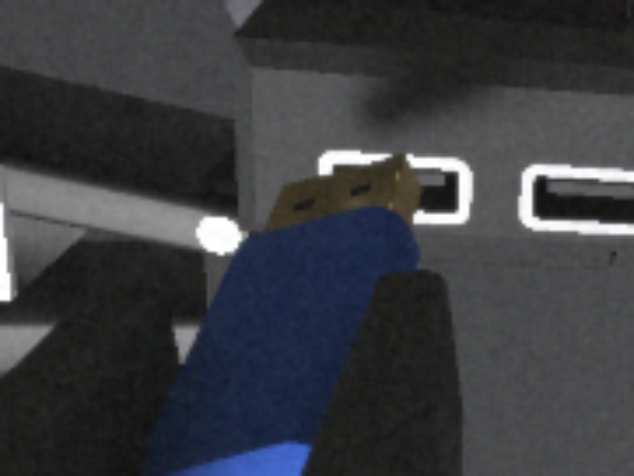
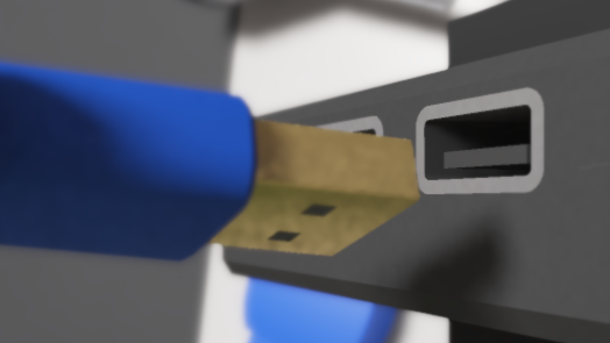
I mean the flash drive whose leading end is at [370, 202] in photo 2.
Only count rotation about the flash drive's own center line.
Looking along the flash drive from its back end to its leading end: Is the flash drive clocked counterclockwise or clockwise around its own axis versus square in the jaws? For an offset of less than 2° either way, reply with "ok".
Counterclockwise
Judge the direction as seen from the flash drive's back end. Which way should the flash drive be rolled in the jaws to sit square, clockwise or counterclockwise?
Clockwise
